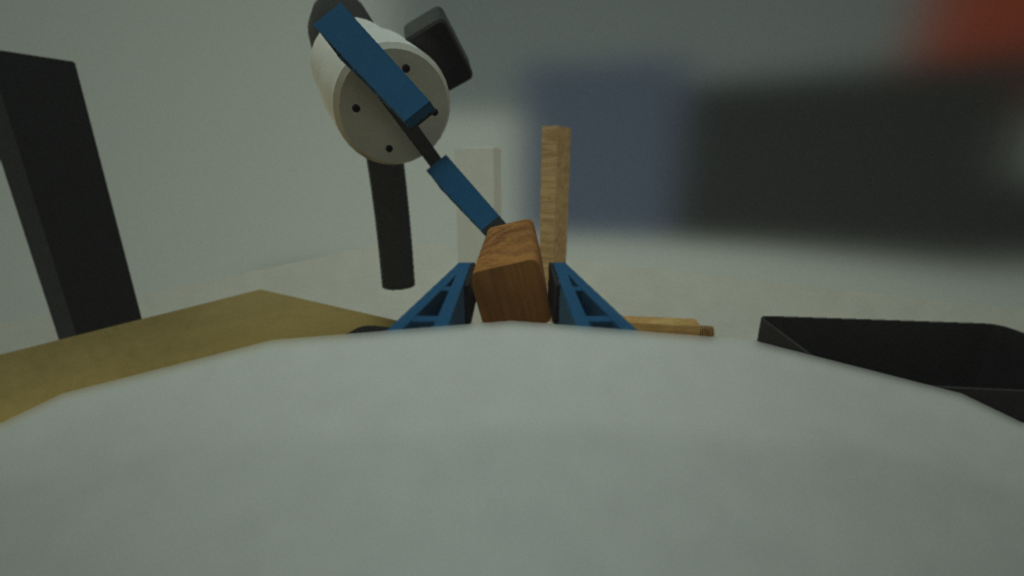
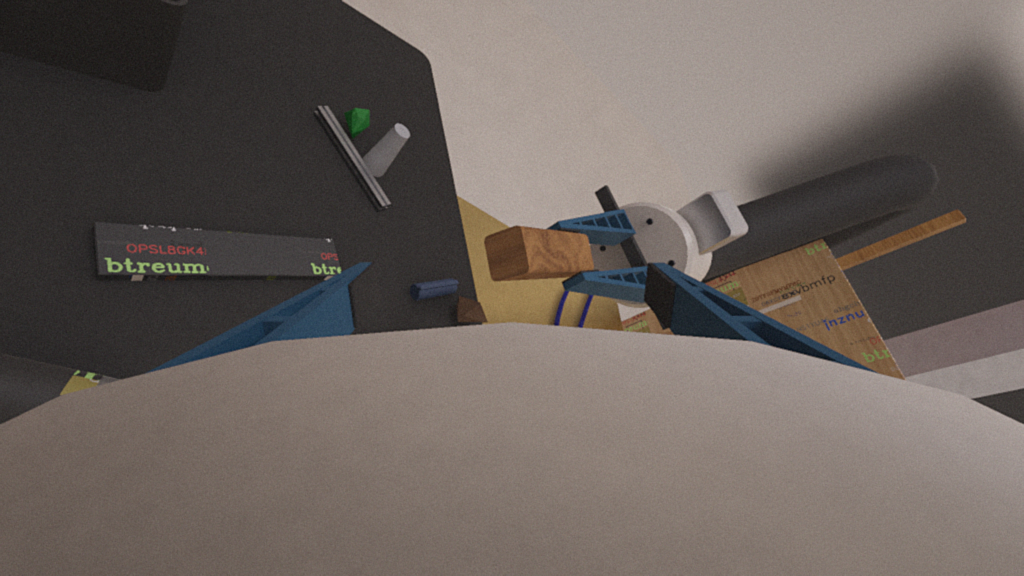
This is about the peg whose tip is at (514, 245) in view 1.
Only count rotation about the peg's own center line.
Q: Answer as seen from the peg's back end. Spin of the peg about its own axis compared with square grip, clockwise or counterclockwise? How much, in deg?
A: counterclockwise, 14 deg
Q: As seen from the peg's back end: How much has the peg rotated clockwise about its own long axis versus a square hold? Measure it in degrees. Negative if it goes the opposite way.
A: -14
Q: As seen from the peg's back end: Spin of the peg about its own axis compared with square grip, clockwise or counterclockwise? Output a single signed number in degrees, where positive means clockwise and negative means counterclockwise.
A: -14
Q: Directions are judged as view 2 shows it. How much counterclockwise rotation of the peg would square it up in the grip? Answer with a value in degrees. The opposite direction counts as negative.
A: 14
